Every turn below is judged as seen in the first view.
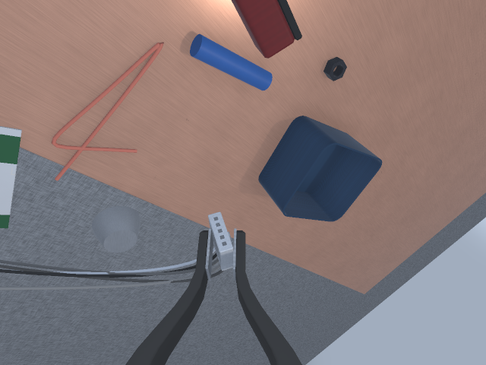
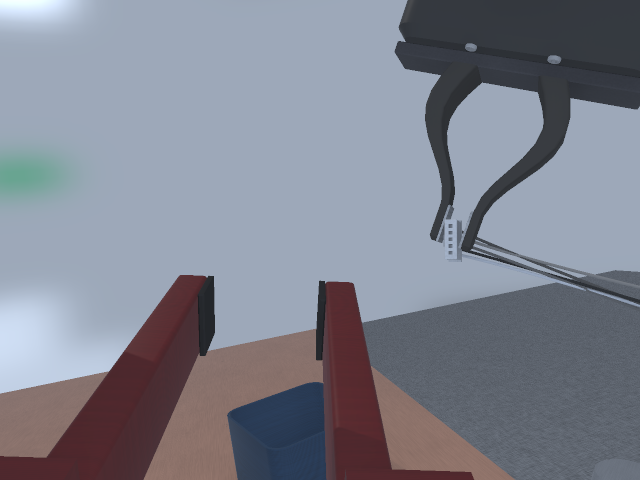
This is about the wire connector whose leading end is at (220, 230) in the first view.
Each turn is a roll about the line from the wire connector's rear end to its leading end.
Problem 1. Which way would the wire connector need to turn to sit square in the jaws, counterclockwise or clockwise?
clockwise
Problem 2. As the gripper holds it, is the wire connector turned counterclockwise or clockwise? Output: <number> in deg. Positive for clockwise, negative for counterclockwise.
-19
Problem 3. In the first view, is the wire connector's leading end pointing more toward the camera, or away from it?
toward
